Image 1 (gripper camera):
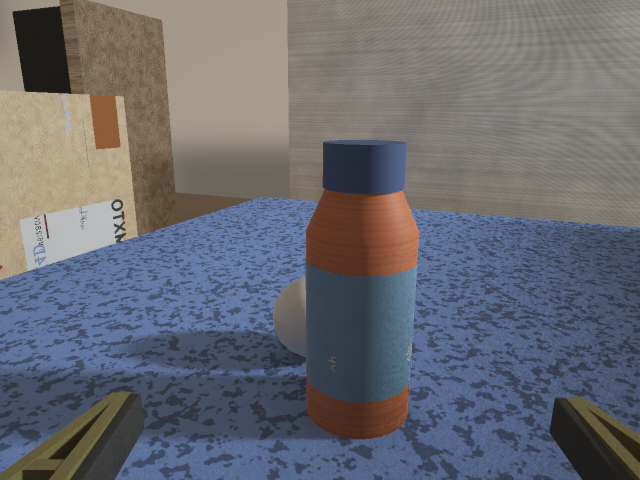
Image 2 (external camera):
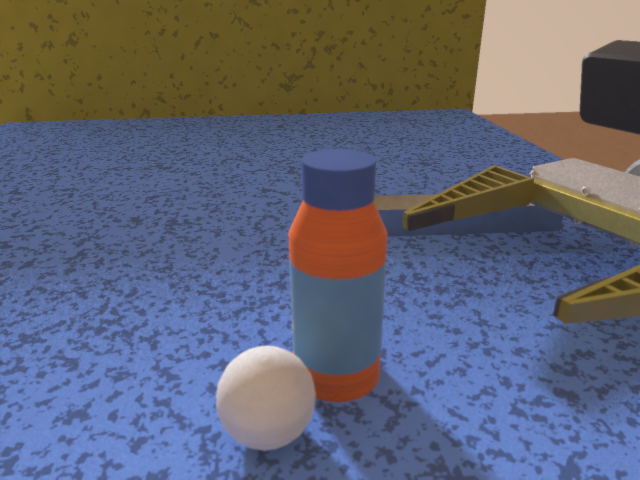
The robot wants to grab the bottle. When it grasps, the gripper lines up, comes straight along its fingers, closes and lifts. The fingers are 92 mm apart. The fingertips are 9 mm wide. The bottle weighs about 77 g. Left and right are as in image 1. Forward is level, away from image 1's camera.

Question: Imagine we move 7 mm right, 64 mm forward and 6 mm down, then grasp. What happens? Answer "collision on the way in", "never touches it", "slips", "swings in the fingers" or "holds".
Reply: holds

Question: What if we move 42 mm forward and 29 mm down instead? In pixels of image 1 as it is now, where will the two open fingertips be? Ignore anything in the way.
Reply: [198, 406] and [477, 409]

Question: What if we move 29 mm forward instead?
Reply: [180, 347] and [501, 351]

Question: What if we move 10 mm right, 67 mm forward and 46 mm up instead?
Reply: [233, 171] and [504, 173]

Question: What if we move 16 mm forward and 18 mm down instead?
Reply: [173, 433] and [515, 437]
